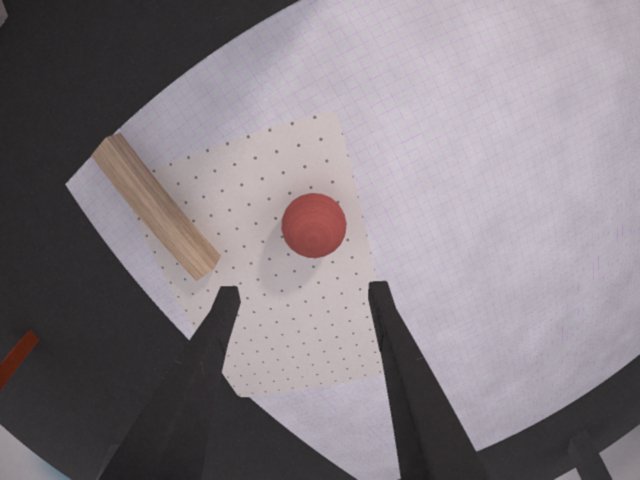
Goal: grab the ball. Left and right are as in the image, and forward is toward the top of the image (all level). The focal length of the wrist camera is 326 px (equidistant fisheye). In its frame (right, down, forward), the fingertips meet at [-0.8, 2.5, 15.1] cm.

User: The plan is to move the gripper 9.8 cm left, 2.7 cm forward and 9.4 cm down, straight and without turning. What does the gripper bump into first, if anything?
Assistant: Nothing

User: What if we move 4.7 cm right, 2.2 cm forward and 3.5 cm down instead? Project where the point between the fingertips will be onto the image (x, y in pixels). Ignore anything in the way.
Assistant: [392, 220]

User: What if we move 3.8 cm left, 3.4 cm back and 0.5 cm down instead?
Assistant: [236, 337]

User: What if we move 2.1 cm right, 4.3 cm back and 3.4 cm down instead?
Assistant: [339, 317]

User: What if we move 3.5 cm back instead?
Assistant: [305, 346]
